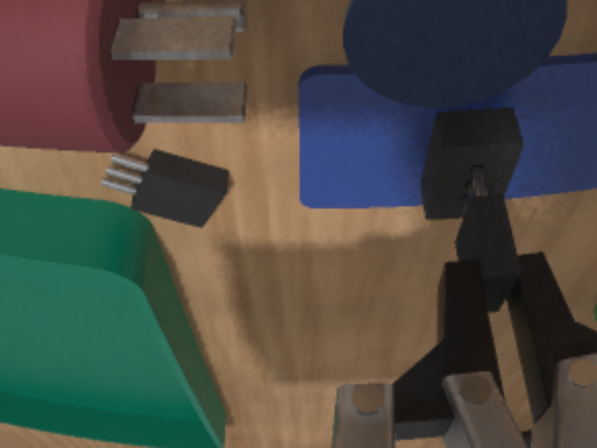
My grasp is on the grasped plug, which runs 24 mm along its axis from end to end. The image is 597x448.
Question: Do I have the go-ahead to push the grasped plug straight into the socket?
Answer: Yes. It's lined up and straight, so push it straight in.
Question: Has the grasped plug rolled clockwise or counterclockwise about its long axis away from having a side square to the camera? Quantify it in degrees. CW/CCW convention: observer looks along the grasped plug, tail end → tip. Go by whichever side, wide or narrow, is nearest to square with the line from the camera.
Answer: 16° clockwise
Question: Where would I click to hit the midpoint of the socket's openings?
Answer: (472, 184)
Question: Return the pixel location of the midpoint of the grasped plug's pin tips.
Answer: (471, 185)
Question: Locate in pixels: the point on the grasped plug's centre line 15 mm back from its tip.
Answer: (484, 252)
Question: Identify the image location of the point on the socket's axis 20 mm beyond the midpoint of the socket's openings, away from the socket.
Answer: (490, 275)
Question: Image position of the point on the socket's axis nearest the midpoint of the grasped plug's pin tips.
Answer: (472, 185)
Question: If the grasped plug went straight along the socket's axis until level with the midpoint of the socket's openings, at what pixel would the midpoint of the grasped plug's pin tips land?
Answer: (471, 185)
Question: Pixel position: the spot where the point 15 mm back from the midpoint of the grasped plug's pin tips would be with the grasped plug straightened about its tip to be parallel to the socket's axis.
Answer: (484, 252)
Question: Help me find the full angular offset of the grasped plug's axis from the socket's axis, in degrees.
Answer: 0
